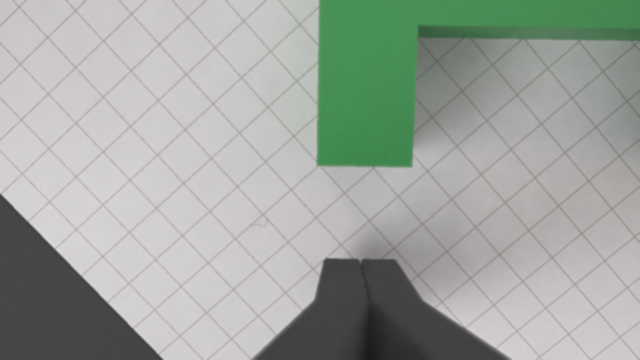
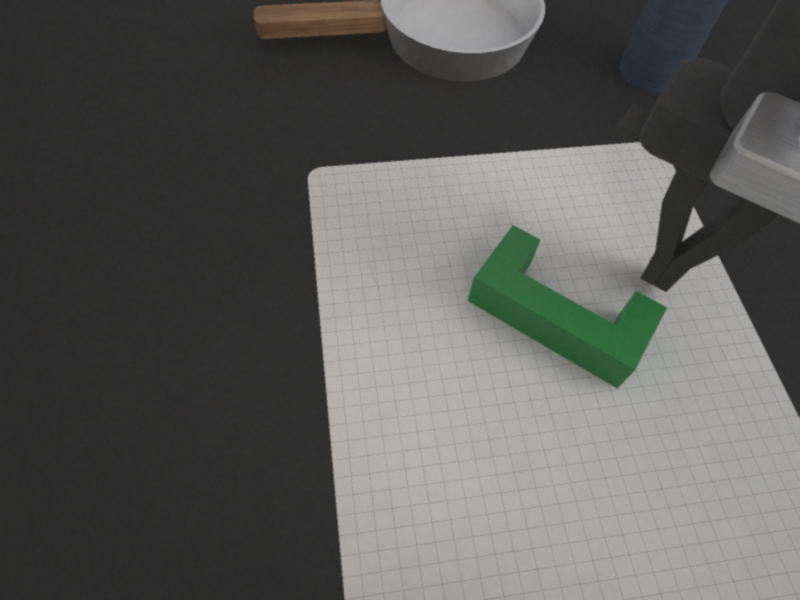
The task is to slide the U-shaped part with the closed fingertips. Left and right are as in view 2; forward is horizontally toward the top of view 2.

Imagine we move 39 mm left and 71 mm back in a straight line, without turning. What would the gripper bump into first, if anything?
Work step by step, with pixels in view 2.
Path of the gripper's tip: [658, 275] to [619, 375]
Height above the table: 9 mm to 9 mm
After 25 mm, a finger hits the U-shaped part at [651, 299].
Answer: The U-shaped part
